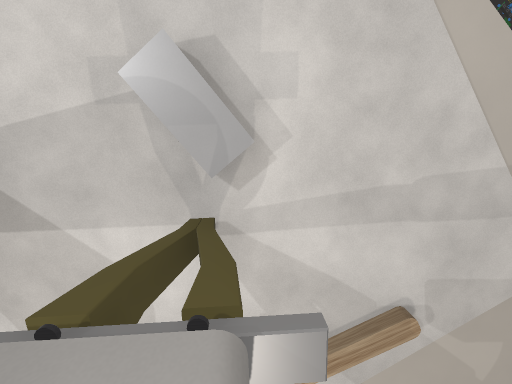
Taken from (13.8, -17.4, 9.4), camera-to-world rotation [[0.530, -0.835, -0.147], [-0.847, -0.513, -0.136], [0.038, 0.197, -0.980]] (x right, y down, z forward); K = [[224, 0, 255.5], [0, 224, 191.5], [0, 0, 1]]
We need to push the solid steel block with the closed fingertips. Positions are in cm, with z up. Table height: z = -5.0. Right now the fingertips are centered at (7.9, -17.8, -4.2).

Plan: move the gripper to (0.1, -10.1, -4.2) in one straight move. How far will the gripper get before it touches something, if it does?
All the way

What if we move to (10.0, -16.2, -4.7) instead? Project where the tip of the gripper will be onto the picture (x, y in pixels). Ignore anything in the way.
(198, 187)

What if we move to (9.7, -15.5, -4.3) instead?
(184, 187)

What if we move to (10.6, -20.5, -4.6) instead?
(262, 215)

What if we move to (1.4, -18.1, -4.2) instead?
(160, 309)
